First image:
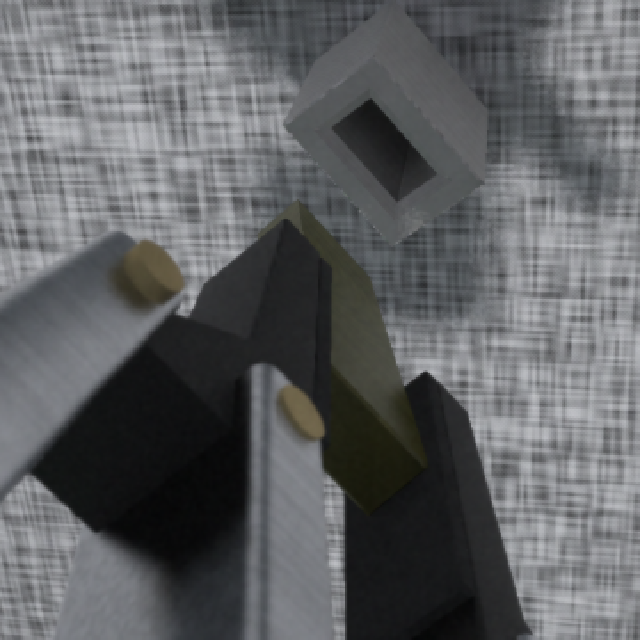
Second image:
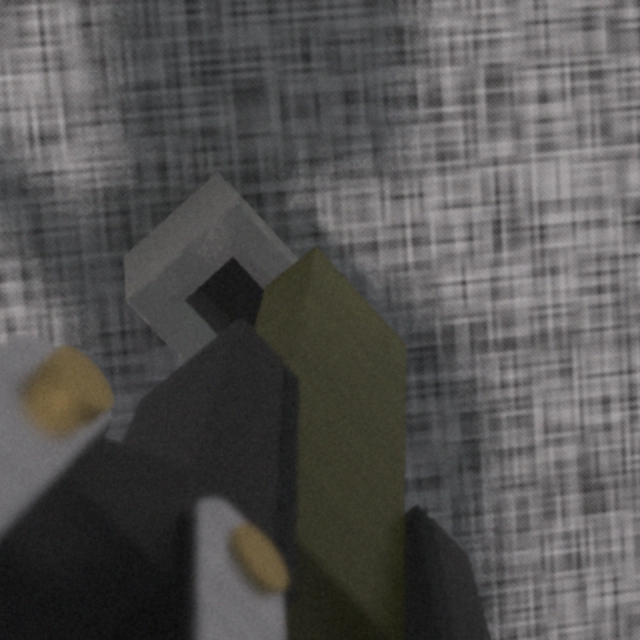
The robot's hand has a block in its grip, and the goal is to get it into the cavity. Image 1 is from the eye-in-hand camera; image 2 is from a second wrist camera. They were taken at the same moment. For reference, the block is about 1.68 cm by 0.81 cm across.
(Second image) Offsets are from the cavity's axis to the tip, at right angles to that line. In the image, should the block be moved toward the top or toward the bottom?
Bottom

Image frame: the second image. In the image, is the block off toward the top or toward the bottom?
Top

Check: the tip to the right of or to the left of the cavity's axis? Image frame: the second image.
right

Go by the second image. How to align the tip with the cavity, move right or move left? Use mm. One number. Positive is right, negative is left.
-8.0

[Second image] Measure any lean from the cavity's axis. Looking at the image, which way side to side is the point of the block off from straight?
Right

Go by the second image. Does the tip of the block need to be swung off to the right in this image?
No.

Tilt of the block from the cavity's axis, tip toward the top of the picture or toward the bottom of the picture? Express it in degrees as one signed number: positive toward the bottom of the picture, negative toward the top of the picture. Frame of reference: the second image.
-11.5
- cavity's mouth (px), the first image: (383, 155)
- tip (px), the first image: (314, 254)
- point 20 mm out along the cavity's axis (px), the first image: (368, 210)
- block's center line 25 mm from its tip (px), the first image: (324, 318)
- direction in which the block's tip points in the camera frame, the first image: [-0.08, -0.19, 0.98]
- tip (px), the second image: (336, 313)
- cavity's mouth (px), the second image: (252, 326)
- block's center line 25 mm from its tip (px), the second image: (323, 415)
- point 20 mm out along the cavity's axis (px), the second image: (269, 365)
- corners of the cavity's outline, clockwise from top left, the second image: (185, 303), (234, 259), (318, 349), (270, 392)
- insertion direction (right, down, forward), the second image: [-0.15, -0.13, 0.98]
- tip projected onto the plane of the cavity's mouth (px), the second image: (308, 276)
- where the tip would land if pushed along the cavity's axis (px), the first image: (336, 188)

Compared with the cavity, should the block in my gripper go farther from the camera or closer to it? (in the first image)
It should go closer to the camera.

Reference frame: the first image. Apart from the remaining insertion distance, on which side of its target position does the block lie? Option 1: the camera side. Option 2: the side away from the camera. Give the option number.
2
